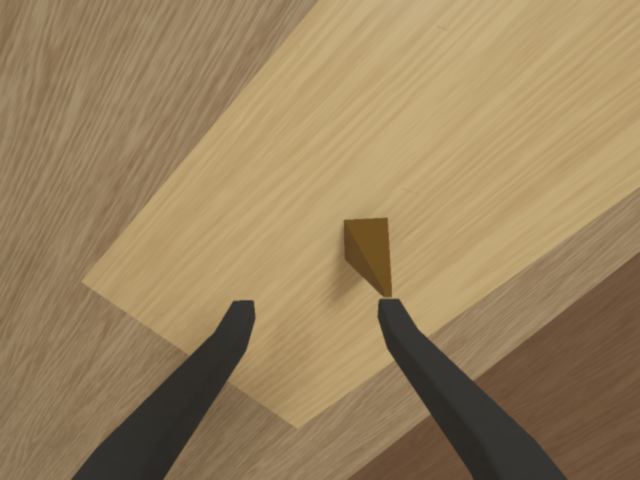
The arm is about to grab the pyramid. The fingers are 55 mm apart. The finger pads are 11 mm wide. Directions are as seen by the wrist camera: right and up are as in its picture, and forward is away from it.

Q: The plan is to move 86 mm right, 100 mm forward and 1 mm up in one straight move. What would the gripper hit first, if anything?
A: The pyramid

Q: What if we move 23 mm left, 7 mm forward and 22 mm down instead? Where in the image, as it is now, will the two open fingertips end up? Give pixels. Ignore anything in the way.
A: (208, 352) and (325, 350)

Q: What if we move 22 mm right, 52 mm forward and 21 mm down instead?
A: (309, 325) and (398, 324)

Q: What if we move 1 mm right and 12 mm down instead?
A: (257, 337) and (380, 336)

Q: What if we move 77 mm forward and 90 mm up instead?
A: (278, 155) and (357, 154)

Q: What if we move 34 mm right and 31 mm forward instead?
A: (328, 297) and (428, 296)

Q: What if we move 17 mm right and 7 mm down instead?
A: (293, 326) and (416, 325)

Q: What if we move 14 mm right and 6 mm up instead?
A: (285, 296) and (408, 294)

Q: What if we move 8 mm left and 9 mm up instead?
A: (236, 290) and (359, 289)
